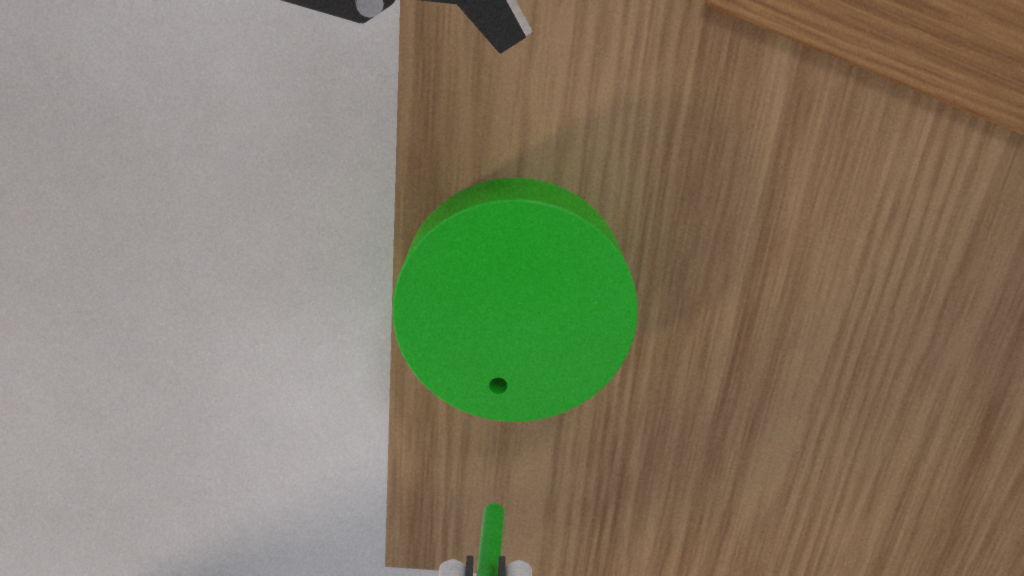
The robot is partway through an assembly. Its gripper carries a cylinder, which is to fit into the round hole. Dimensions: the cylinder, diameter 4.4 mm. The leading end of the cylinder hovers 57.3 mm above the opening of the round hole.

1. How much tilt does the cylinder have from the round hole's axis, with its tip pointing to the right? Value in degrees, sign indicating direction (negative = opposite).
+3
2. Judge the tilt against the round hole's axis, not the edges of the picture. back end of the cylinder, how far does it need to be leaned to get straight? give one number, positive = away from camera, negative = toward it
-2°
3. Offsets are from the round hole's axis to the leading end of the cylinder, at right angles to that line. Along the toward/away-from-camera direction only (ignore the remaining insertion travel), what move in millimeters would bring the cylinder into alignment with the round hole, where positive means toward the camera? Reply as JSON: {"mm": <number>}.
{"mm": -3}
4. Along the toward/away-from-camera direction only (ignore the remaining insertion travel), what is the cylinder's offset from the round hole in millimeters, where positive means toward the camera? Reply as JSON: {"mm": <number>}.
{"mm": 3}
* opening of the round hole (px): [498, 385]
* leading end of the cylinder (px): [494, 511]
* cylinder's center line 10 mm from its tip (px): [490, 547]
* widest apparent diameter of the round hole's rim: 19 px
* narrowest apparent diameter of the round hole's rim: 16 px
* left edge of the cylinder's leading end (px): [483, 510]
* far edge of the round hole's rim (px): [497, 393]
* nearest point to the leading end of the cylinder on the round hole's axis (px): [493, 524]
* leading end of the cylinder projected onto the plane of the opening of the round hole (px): [499, 375]
